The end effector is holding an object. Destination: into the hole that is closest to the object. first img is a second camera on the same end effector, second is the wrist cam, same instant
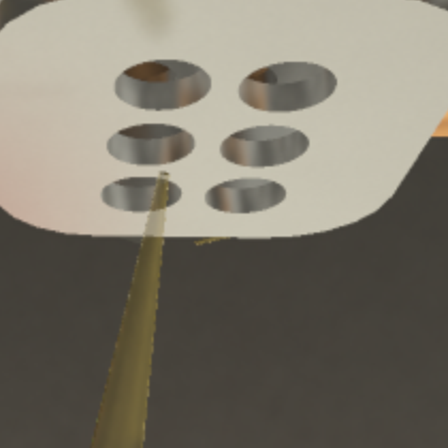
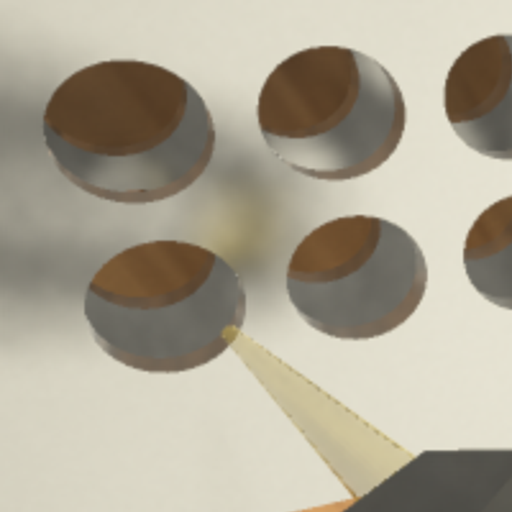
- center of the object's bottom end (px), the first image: x=164, y=173
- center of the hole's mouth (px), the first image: x=162, y=85
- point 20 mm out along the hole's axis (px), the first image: x=168, y=242
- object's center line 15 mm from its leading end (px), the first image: x=142, y=299
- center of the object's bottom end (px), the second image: x=229, y=332
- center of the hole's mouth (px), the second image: x=167, y=307
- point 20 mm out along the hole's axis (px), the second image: x=199, y=388
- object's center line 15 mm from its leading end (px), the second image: x=319, y=416
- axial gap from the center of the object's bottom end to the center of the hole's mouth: 9.8 mm
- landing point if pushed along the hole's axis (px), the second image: x=212, y=297
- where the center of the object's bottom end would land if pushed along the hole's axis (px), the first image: x=161, y=100
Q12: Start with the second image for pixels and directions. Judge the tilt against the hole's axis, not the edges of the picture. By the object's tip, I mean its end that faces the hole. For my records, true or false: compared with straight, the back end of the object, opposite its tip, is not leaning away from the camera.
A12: False
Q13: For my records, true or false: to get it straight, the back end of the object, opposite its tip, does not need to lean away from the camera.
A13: True
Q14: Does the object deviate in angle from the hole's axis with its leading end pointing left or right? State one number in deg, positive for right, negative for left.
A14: -11
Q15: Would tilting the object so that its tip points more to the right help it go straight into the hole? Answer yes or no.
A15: yes
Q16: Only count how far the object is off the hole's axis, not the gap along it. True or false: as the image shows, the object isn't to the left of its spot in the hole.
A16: True
